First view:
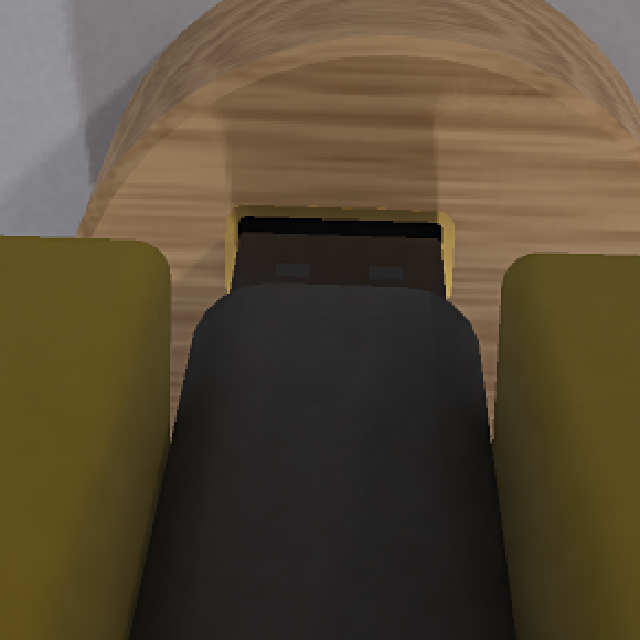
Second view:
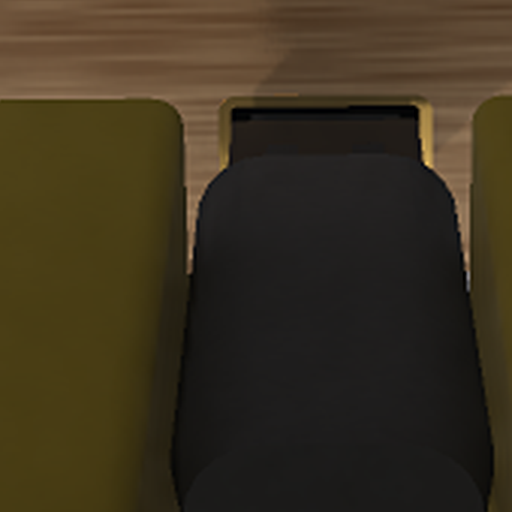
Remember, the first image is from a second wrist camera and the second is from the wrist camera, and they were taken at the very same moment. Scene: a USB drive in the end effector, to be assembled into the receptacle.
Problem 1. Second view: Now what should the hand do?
It's lined up and straight, so slide it straight in.
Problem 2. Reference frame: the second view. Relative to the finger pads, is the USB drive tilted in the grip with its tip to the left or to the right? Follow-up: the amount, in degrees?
0°
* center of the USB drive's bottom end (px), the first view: (339, 268)
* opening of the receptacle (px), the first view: (339, 256)
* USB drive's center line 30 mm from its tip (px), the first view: (328, 531)
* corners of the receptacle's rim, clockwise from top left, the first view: (238, 216), (443, 222), (439, 295), (237, 289)
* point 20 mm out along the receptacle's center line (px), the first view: (335, 408)
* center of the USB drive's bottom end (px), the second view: (325, 152)
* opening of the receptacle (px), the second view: (325, 141)
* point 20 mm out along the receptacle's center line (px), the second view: (326, 259)
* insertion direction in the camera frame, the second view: [0.05, -0.30, 0.95]
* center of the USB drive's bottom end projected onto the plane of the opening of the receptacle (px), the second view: (325, 141)
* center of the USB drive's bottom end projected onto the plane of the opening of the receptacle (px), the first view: (339, 256)
